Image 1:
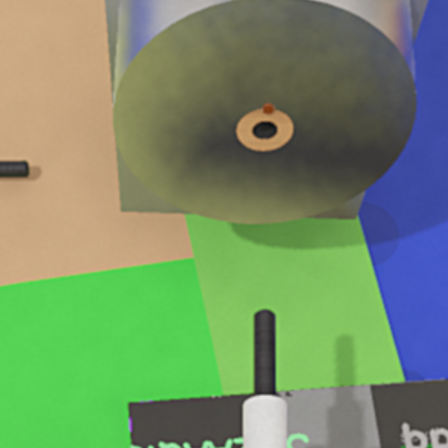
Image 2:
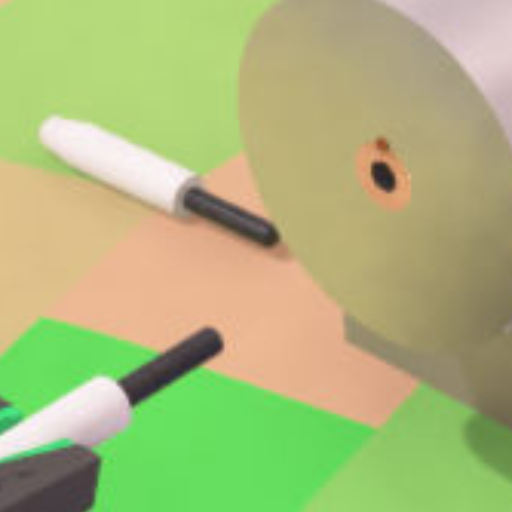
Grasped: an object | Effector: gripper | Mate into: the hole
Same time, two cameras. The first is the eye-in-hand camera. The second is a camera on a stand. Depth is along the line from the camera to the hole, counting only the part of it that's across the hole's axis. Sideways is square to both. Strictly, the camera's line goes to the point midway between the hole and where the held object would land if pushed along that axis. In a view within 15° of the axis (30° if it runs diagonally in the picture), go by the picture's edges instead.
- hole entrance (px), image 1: (264, 130)
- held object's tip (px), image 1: (264, 313)
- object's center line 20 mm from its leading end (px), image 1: (265, 416)
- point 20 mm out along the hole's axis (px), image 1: (265, 225)
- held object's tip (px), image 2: (215, 338)
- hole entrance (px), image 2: (383, 176)
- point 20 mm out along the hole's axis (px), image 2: (277, 241)
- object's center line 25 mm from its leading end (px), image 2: (68, 429)
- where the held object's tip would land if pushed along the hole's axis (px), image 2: (388, 229)
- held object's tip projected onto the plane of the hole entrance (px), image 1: (263, 162)

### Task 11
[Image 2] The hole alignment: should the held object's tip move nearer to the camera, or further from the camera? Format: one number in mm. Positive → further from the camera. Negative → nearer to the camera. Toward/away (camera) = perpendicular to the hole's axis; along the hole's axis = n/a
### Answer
-5.3

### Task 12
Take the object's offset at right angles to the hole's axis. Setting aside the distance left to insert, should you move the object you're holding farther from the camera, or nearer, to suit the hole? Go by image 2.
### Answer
Nearer

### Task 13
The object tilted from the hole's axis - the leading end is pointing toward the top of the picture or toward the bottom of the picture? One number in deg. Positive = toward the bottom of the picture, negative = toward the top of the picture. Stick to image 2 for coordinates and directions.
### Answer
0
